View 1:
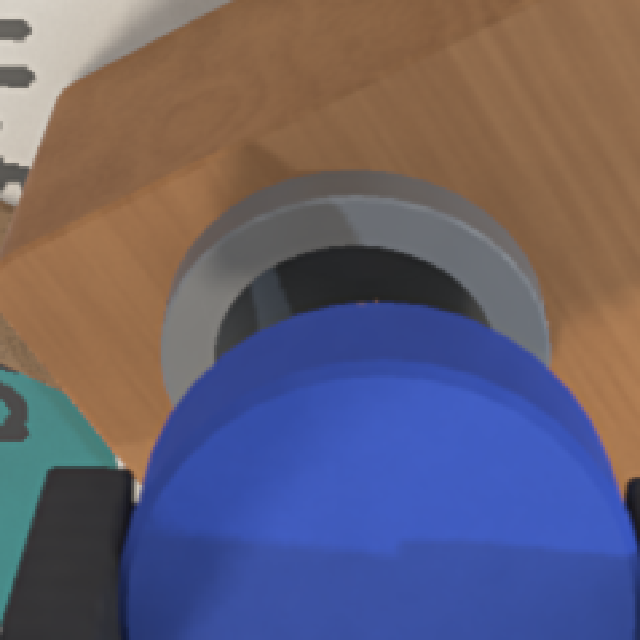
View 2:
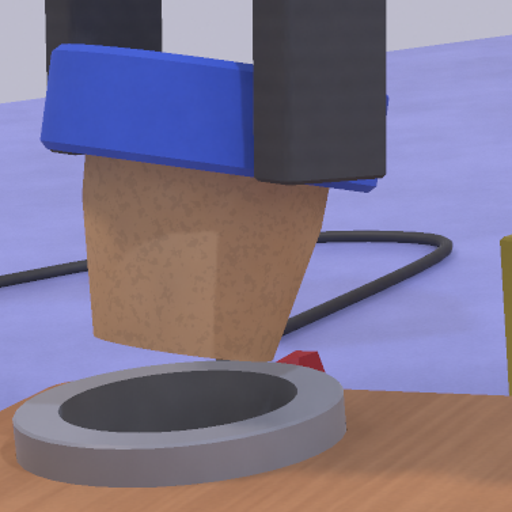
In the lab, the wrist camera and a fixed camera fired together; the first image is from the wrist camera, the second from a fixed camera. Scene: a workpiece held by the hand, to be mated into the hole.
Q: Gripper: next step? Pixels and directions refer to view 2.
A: Tilt the workpiece's rear end 13° to the left and 8° toward the viewer, pivoting on its leading end. Shift the workpiece 1 mm to the left and 2 mm away from the viewer. Then push it straight in.
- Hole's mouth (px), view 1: (355, 362)
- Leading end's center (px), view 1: (375, 406)
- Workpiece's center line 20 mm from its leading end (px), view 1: (377, 503)
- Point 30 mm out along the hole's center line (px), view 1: (354, 571)
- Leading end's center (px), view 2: (183, 347)
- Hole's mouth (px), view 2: (177, 400)
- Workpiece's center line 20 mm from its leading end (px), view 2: (203, 200)
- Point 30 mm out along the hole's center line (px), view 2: (157, 182)
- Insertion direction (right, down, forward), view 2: [0.08, 0.97, 0.21]
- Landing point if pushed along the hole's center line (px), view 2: (188, 402)
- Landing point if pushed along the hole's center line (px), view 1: (374, 360)
